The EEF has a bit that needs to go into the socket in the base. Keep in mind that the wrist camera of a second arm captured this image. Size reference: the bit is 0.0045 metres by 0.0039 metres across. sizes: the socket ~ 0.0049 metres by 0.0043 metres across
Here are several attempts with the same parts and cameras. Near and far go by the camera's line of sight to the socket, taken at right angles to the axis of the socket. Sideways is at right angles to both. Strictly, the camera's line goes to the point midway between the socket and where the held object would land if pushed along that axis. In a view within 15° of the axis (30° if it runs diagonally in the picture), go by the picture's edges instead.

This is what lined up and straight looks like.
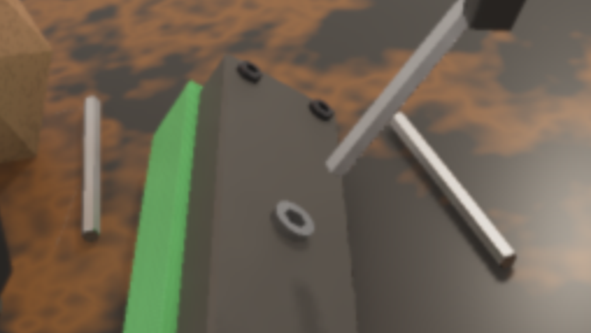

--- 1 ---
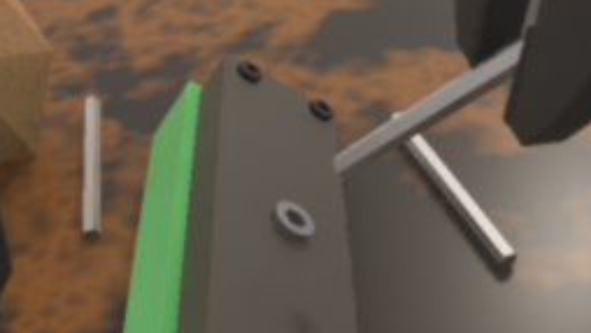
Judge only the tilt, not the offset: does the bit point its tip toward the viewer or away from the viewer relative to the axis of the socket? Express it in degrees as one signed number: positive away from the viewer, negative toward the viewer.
25
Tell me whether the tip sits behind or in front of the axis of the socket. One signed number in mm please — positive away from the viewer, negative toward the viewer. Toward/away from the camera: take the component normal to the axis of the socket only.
-4
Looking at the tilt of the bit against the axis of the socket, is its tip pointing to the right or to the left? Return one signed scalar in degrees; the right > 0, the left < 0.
-11
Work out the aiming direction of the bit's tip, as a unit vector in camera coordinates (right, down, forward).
[-0.54, 0.28, 0.79]
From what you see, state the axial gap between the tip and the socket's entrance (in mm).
16

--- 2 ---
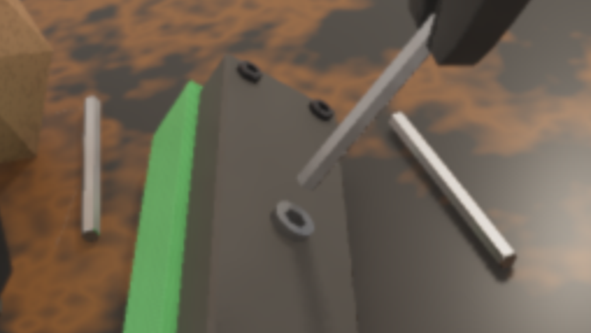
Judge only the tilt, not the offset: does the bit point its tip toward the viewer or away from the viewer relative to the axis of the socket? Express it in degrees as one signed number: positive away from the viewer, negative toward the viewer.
3
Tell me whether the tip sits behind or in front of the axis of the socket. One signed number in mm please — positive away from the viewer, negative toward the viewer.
7
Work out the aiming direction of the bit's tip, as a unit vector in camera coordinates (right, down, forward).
[-0.57, 0.62, 0.54]
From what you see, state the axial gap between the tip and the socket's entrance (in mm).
3

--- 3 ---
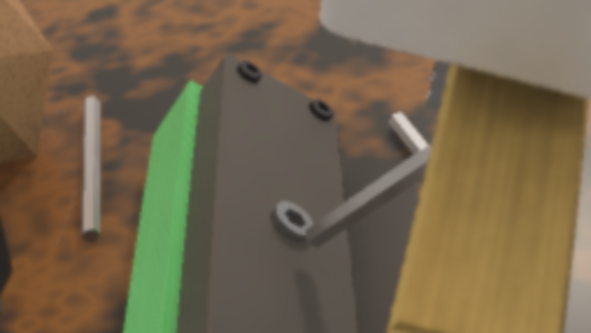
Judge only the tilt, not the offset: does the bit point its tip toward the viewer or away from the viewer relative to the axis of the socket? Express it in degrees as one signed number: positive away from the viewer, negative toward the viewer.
19
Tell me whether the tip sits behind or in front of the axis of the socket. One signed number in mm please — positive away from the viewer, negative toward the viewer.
-5
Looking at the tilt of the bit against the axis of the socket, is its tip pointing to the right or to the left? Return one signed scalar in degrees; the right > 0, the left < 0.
-10
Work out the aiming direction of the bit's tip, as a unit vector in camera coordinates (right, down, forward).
[-0.57, 0.37, 0.73]
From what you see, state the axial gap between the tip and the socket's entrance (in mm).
3

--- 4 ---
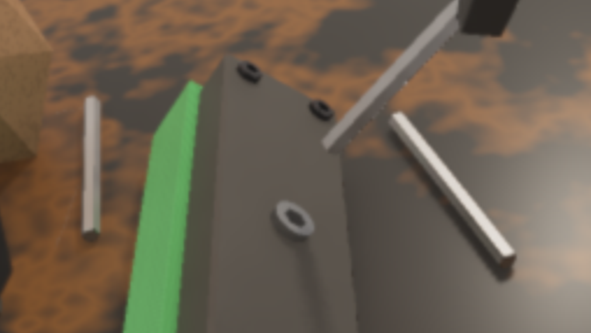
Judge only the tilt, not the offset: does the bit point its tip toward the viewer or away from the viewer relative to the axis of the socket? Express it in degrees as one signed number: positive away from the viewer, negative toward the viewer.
7
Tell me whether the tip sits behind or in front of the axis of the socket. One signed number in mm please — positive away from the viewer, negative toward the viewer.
9
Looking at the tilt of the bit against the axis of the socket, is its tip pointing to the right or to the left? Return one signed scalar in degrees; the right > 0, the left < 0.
-4
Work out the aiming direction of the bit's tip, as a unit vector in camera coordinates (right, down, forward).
[-0.58, 0.55, 0.60]
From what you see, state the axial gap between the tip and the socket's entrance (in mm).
12

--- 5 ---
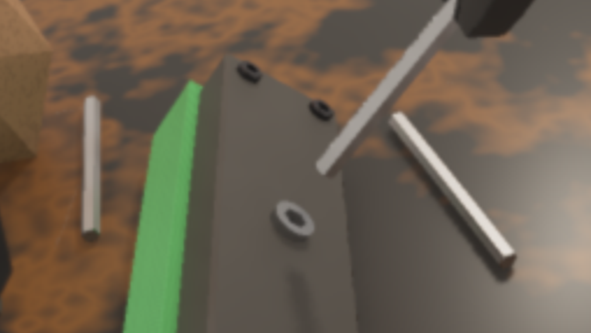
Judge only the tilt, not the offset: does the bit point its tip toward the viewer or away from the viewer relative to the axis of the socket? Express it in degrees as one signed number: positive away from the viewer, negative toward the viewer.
0
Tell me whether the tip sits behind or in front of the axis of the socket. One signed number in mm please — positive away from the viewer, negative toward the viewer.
0
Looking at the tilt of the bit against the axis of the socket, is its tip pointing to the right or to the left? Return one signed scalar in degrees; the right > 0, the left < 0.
0
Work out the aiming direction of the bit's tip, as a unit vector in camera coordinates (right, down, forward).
[-0.57, 0.65, 0.50]
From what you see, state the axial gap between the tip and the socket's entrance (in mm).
11
